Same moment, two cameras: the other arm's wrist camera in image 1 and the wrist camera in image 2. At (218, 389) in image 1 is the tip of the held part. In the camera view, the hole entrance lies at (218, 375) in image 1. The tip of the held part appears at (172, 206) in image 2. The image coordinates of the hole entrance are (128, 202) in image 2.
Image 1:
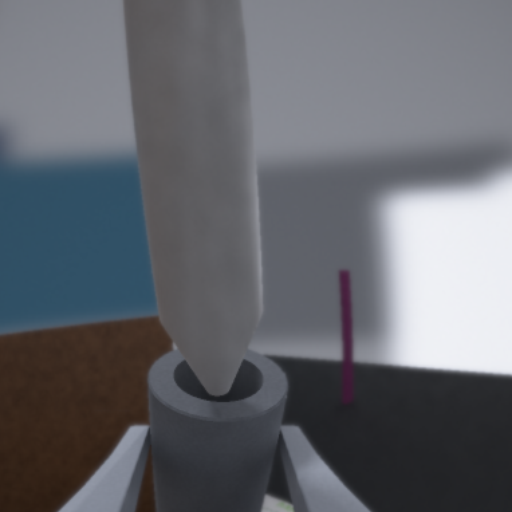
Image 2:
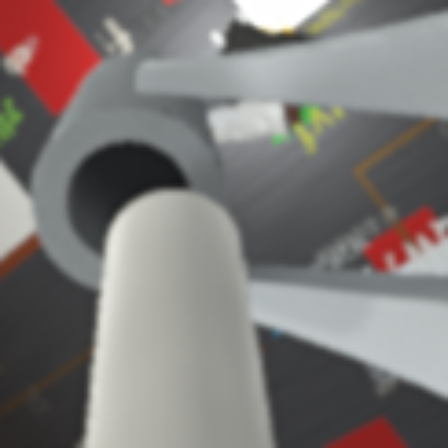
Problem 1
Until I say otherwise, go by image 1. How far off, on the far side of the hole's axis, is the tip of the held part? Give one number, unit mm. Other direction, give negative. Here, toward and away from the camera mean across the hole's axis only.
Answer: -6
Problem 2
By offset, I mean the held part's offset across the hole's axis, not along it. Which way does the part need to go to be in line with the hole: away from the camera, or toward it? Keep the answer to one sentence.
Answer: It needs to go away from the camera.
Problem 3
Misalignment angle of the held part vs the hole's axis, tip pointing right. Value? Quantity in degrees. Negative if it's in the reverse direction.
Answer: +8
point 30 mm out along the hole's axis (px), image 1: (229, 219)
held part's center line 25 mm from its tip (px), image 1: (205, 252)
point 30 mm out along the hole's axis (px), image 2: (120, 269)
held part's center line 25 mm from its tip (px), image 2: (174, 288)
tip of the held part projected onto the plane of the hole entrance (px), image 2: (172, 204)
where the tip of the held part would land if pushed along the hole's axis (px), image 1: (218, 393)
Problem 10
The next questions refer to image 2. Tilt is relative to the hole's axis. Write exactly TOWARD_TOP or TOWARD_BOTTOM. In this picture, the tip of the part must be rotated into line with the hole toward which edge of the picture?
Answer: TOWARD_BOTTOM
